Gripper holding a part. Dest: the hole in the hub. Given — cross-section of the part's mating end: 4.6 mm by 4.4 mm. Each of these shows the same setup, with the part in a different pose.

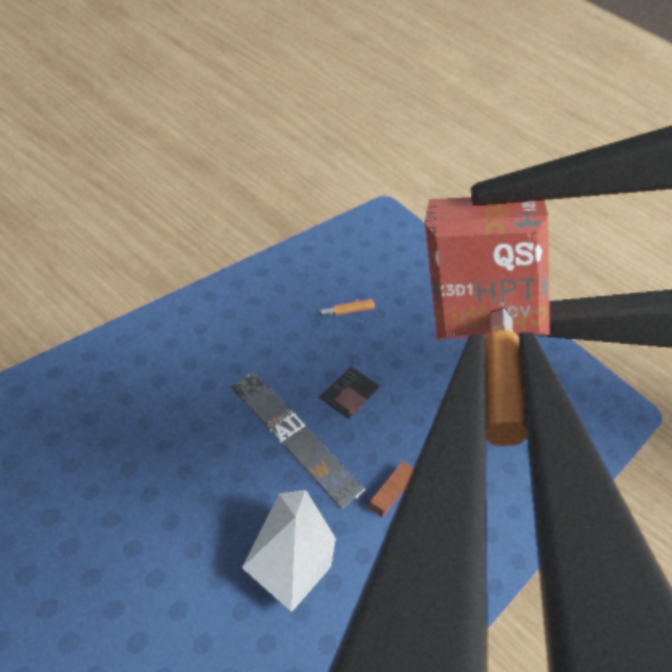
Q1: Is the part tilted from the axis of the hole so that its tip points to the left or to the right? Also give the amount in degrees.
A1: 0°
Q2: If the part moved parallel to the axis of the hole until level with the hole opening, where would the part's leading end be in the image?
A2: [500, 316]
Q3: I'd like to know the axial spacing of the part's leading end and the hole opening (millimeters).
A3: 0 mm

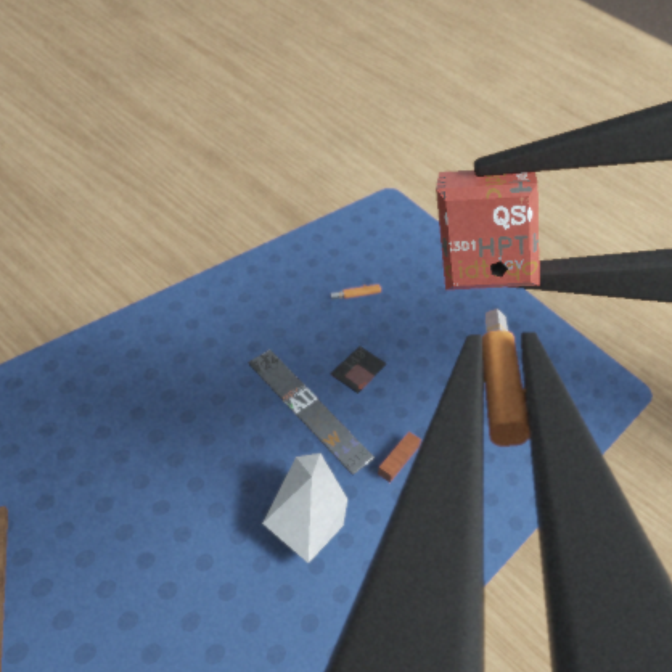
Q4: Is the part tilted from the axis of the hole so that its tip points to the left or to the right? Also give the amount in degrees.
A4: left, 3°
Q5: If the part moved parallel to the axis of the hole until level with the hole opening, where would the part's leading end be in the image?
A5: [492, 257]
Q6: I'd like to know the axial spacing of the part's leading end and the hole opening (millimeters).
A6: 31 mm

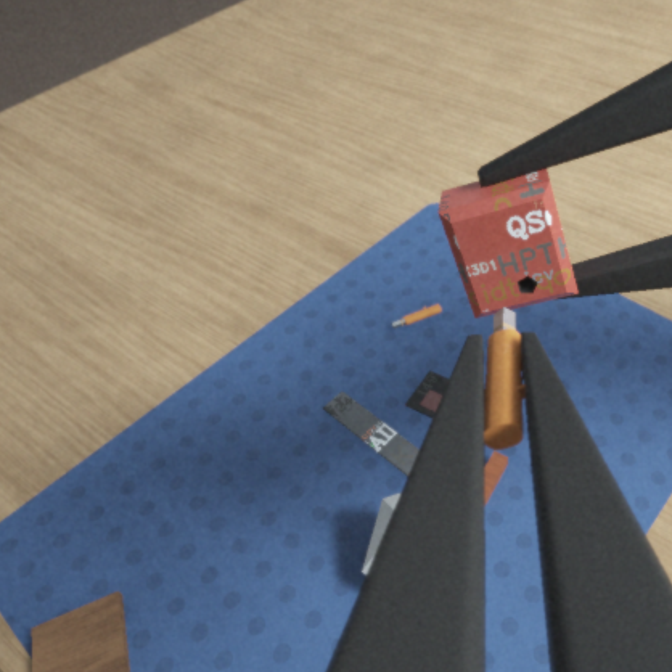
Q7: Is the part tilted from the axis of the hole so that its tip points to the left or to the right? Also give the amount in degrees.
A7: right, 2°
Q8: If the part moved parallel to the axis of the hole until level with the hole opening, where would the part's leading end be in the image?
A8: [503, 291]
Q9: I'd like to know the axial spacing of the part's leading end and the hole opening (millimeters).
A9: 11 mm

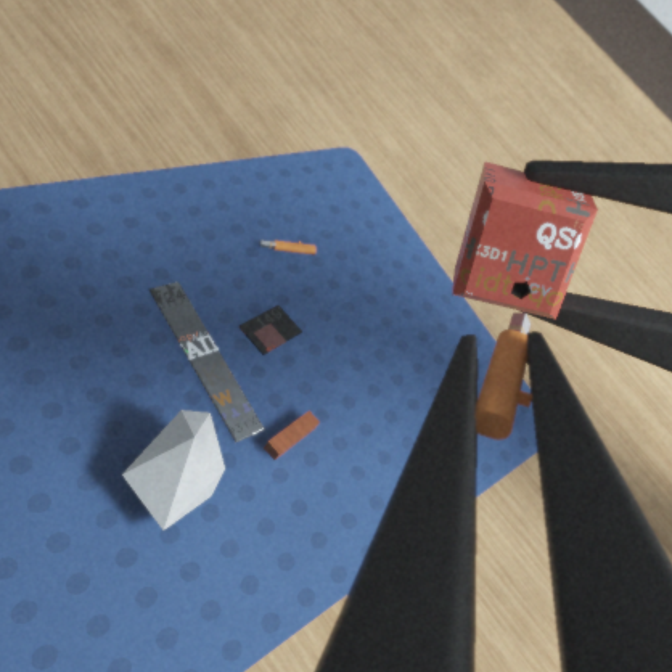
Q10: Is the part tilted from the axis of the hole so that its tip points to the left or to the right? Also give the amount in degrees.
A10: right, 10°
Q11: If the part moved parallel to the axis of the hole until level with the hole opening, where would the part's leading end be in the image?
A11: [518, 299]
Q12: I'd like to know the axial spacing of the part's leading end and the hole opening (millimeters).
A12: 9 mm

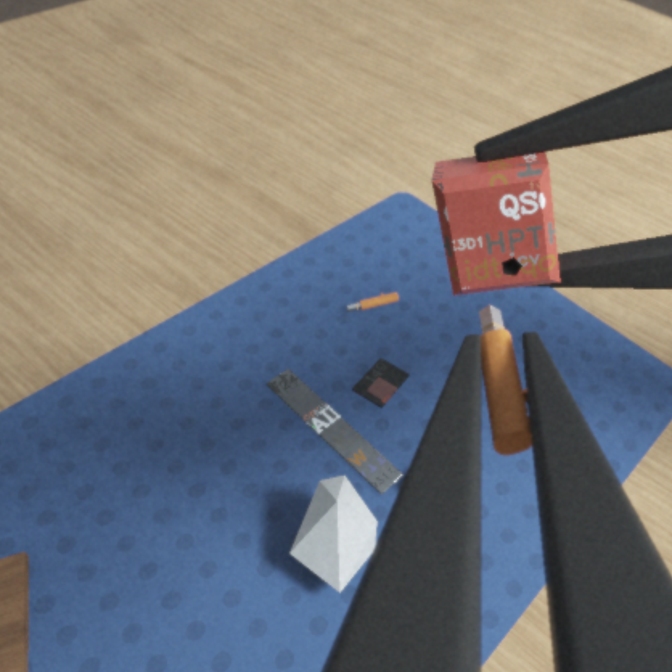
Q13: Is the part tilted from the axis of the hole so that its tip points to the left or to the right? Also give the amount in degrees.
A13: left, 5°
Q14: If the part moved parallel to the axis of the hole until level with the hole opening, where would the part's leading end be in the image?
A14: [489, 288]
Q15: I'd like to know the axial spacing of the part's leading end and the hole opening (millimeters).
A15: 11 mm
